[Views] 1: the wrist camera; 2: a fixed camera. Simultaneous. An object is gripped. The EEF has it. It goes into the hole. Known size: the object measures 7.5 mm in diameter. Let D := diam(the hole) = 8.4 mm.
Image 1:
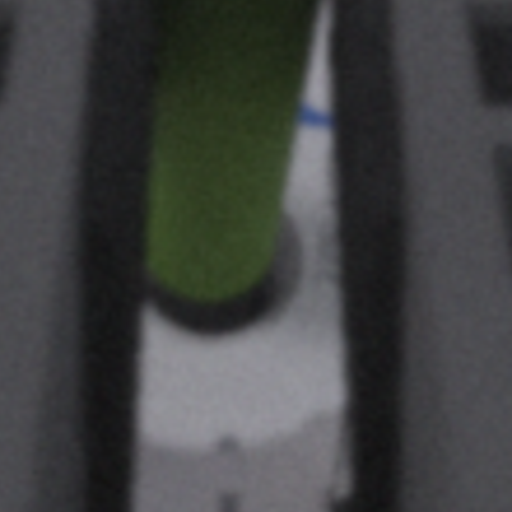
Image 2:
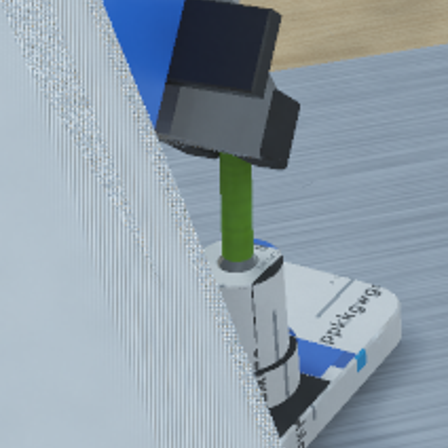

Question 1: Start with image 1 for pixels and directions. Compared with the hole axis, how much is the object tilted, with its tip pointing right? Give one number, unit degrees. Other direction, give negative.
-3
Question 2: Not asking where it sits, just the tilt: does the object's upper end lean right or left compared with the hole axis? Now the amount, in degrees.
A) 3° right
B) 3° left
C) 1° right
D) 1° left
A
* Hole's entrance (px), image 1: (213, 259)
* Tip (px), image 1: (208, 234)
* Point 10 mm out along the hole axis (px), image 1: (211, 200)
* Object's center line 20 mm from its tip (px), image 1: (225, 106)
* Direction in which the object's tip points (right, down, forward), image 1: [-0.05, 0.39, 0.92]
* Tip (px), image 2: (237, 253)
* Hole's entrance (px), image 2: (237, 261)
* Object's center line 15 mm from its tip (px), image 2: (236, 200)
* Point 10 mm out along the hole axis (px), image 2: (234, 225)
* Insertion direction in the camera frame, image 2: [0.01, 0.89, 0.46]
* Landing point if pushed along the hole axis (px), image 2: (238, 259)
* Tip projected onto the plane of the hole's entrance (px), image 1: (208, 244)
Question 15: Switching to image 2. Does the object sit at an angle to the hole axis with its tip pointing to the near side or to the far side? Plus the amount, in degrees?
1° to the far side
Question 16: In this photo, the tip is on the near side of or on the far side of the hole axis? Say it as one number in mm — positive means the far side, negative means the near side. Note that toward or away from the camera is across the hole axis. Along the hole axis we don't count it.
+0.9
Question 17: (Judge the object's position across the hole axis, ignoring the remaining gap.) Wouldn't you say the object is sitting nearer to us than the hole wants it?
No
